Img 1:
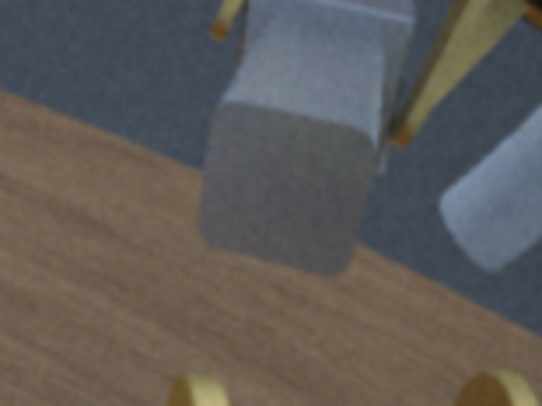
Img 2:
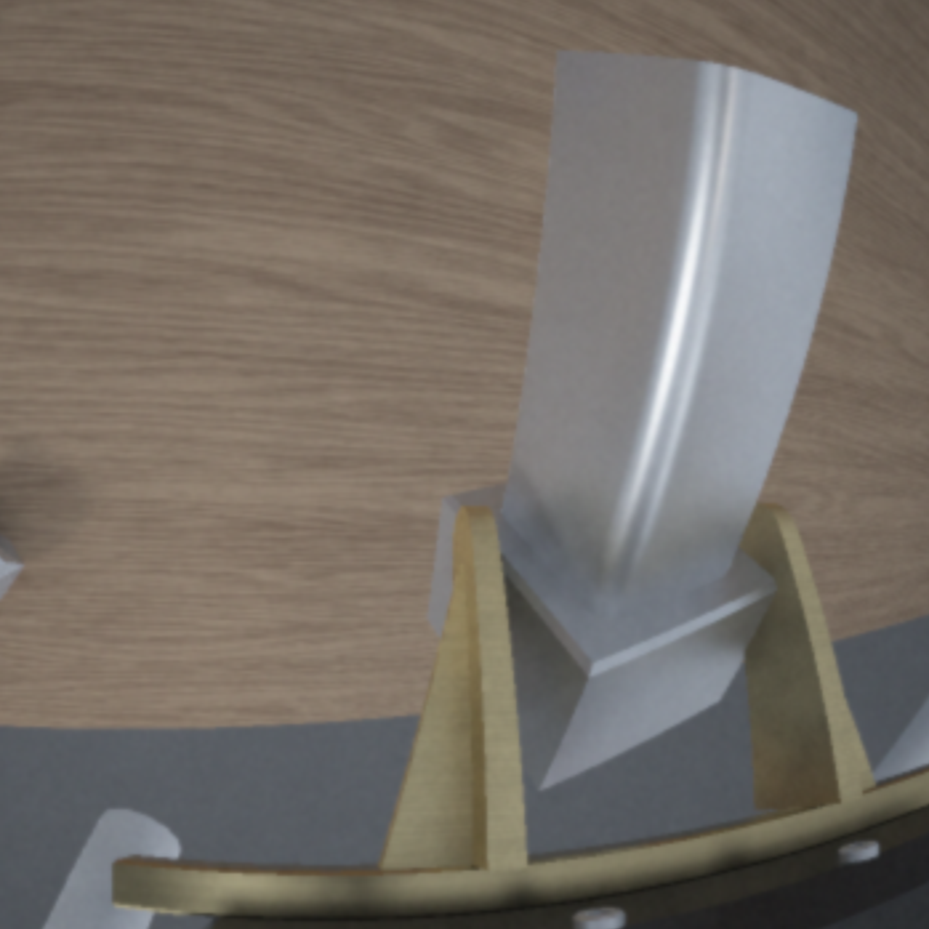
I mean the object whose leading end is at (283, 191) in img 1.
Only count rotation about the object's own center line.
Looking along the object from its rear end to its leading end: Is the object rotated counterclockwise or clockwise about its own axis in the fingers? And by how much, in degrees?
19° clockwise
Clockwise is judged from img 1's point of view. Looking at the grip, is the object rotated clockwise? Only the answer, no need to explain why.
No
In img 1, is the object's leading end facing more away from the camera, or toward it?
Toward
